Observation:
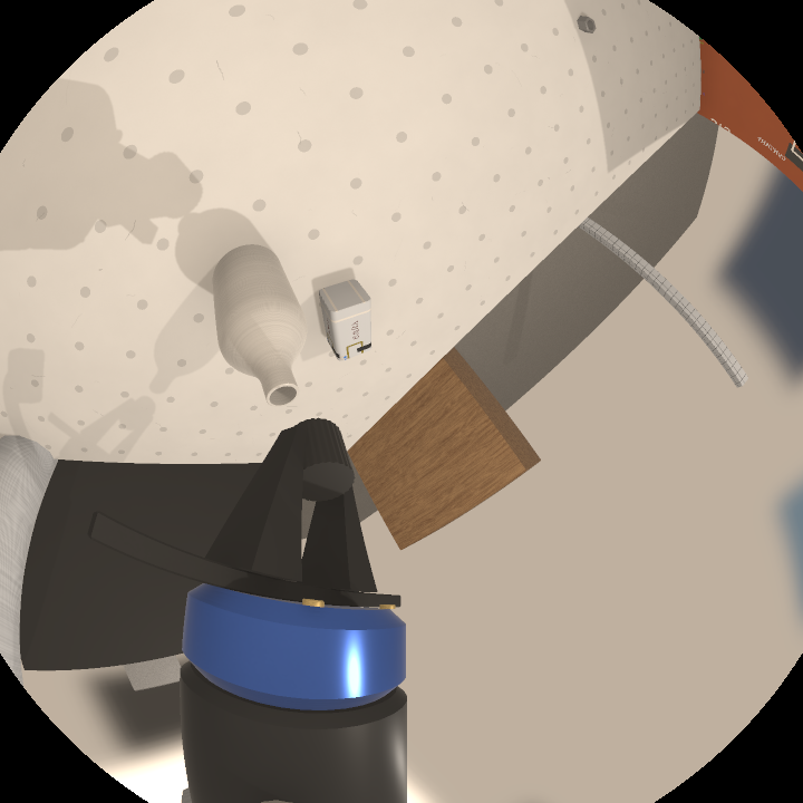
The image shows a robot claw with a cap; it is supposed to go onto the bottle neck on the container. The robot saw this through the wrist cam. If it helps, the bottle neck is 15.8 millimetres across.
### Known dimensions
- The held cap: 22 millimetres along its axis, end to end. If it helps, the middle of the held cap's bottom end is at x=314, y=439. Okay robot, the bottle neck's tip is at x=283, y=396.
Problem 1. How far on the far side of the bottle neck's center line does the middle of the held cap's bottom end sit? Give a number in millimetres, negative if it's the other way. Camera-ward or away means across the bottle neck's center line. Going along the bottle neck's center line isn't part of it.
-3
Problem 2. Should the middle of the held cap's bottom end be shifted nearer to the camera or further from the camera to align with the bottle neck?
Further
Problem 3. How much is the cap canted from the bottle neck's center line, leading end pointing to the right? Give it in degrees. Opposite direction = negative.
+8.9
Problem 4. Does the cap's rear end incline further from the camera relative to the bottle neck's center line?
No
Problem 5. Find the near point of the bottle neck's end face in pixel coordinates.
x=278, y=385
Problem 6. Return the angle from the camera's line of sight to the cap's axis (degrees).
45.0
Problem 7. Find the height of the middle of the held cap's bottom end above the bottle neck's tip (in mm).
28
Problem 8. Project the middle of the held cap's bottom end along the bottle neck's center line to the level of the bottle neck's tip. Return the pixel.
x=292, y=387
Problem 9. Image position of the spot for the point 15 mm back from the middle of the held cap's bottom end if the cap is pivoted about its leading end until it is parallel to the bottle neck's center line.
x=328, y=472
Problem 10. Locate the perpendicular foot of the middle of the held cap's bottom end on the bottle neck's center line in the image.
x=303, y=448
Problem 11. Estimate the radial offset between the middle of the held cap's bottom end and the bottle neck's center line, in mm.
6
